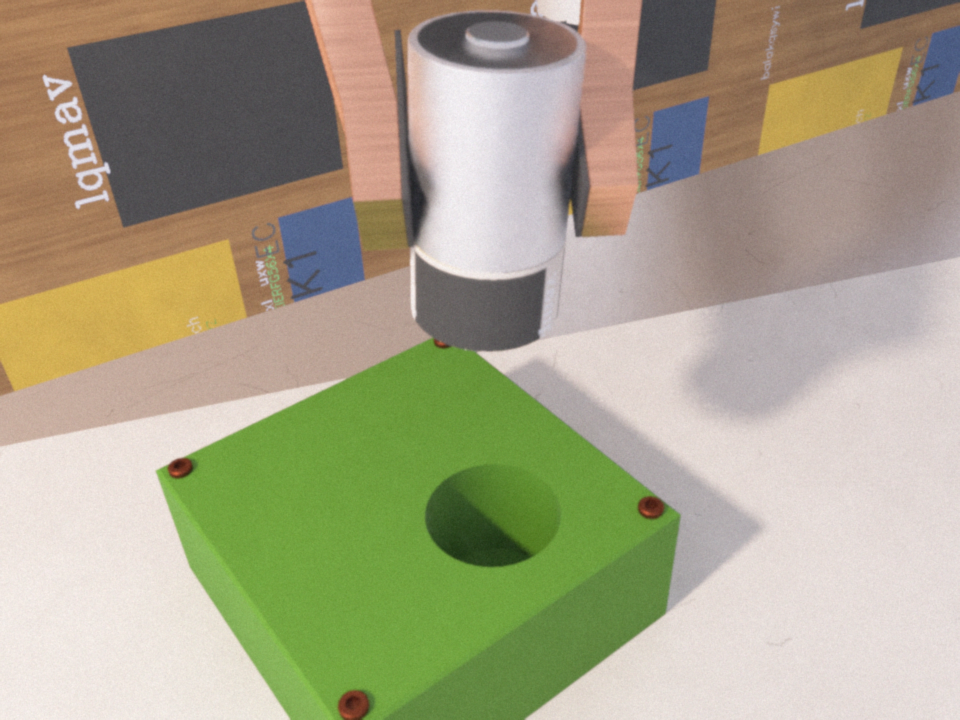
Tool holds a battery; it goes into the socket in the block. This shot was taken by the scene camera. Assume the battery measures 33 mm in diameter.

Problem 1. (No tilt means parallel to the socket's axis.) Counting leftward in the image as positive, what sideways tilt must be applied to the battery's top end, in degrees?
4°

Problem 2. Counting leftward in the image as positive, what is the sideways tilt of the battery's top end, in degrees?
-4°

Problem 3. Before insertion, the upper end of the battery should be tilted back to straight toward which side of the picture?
Left

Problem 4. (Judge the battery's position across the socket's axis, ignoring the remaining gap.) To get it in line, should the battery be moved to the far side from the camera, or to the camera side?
To the camera side, 8.9 mm.
